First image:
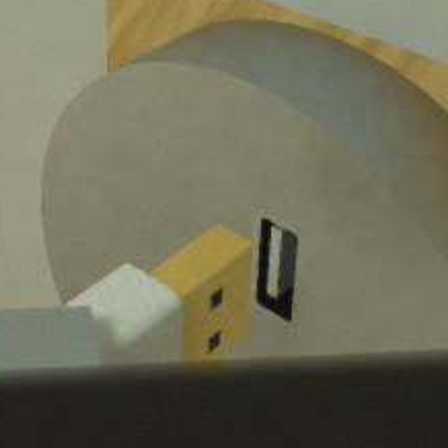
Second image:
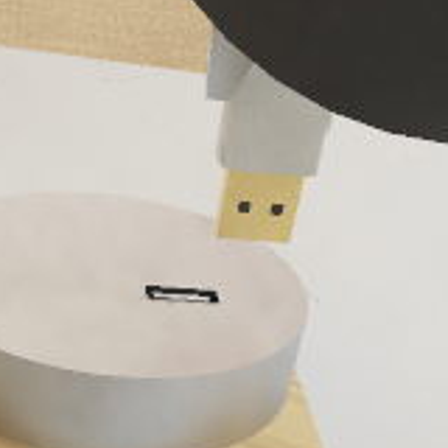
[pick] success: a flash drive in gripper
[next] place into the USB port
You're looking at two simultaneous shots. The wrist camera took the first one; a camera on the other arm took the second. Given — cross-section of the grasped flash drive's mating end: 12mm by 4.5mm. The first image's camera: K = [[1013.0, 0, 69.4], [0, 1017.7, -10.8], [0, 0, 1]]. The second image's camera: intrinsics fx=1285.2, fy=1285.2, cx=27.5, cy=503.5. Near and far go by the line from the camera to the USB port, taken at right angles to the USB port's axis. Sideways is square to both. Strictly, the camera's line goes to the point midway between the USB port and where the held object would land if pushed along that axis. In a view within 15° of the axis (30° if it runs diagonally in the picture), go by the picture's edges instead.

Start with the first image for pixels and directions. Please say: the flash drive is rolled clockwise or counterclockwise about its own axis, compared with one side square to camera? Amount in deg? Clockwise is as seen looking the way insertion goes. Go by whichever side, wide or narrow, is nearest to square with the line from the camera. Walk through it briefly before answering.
Across its tip, its midline runs from (215, 270) to (251, 291)
Square to the camera, that would run from (219, 261) to (247, 299)
So it's rolled about 34° counterclockwise
Answer: counterclockwise, 34°
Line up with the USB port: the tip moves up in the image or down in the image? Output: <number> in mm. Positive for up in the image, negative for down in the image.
-1.9
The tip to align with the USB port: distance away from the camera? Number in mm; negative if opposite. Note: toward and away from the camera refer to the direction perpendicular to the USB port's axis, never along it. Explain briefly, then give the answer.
The first image: tip at (233, 280), USB port at (276, 269)
The second image: tip at (251, 235), USB port at (182, 294)
Let g be the gap along the axis, d the offset away from the first image's camera, and s the offset downward in the first image
s ≈ -1.9 mm
In the first image it looks 4.1 mm out along the axis: 0.76 g + 0.65 d + 0.01 s = 4.1
In the second image it looks 9.4 mm across the axis (right is positive): -0.92 d - 0.4 s = 9.4
Solving: g = 13.5 mm, d = -9.4 mm
Answer: 9.4
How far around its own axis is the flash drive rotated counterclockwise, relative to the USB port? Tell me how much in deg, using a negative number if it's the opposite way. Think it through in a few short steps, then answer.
Across its tip, its midline runs from (215, 270) to (251, 291)
Matched to the USB port, that would run from (215, 270) to (251, 291)
So it's rolled about 0°
Answer: 0
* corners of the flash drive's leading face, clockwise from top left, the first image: (218, 222), (254, 242), (248, 337), (213, 315)
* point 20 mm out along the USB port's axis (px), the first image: (161, 362)
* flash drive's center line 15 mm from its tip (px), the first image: (132, 359)
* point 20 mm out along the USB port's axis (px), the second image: (202, 184)
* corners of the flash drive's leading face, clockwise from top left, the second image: (213, 226), (285, 232), (289, 244), (216, 238)
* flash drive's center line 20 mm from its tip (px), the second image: (276, 115)
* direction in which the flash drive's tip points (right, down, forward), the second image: [-0.09, 0.80, 0.59]
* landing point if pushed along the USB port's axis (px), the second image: (236, 308)
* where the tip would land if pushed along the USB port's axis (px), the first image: (309, 220)
